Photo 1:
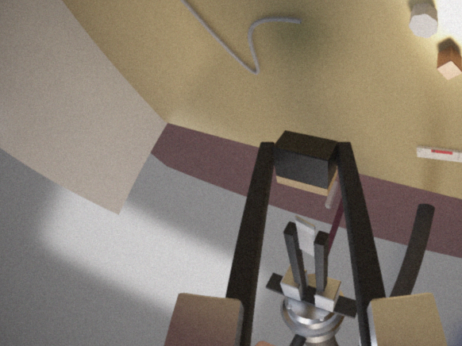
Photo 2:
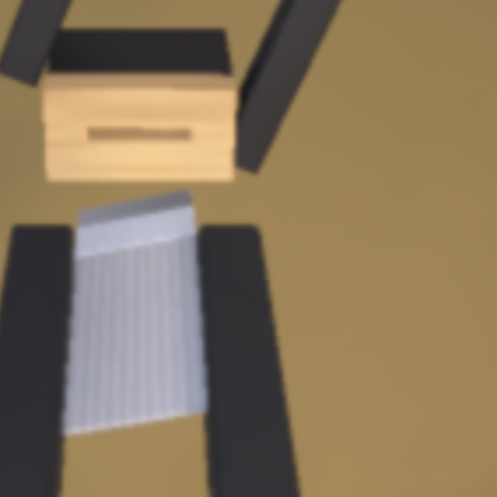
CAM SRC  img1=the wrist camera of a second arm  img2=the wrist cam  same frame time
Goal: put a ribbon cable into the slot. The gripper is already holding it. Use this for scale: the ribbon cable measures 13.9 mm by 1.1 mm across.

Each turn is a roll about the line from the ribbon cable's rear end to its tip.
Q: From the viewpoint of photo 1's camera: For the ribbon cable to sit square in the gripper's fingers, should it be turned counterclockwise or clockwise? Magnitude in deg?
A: Counterclockwise, 13.0 degrees
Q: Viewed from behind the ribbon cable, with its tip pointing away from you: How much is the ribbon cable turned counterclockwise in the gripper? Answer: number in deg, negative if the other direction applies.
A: 13.0
